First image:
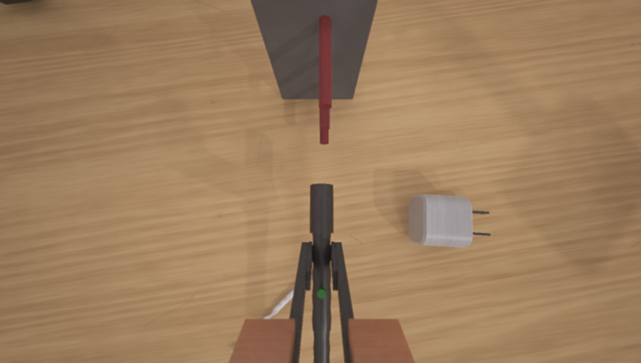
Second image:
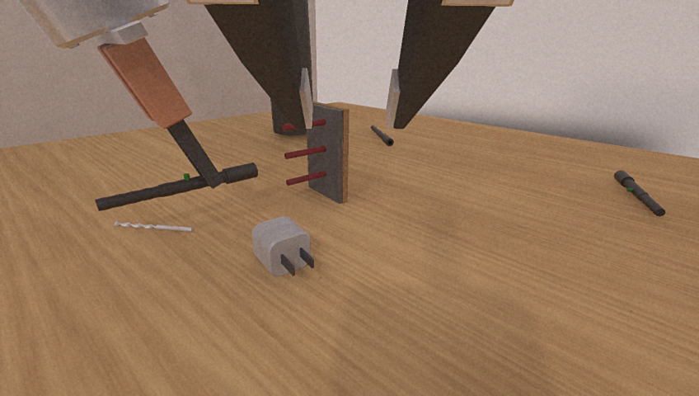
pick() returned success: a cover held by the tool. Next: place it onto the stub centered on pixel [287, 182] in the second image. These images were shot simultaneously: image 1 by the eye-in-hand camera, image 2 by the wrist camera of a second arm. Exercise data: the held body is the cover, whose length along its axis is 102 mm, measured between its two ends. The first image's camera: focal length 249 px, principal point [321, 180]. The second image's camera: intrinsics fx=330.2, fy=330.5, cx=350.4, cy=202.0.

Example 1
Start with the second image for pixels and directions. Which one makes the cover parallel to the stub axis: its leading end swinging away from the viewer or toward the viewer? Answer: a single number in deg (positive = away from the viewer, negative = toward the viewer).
0
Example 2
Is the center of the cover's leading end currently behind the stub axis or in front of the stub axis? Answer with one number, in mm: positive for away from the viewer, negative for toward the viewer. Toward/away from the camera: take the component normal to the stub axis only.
-5.1
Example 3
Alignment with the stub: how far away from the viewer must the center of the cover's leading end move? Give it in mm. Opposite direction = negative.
5.1
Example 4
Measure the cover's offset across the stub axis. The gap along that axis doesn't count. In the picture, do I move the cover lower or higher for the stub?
Move it lower in the picture.
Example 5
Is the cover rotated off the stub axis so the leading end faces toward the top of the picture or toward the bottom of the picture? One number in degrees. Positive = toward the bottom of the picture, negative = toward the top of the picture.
-1
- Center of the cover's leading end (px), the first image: [321, 184]
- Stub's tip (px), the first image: [324, 143]
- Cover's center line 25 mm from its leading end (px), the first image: [321, 235]
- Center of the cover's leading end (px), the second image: [254, 169]
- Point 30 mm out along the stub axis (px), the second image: [254, 191]
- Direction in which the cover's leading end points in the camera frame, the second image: [0.77, -0.27, 0.58]
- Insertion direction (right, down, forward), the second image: [0.77, -0.26, 0.59]
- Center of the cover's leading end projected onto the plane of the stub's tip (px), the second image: [285, 163]
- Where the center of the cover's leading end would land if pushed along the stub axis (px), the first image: [321, 133]
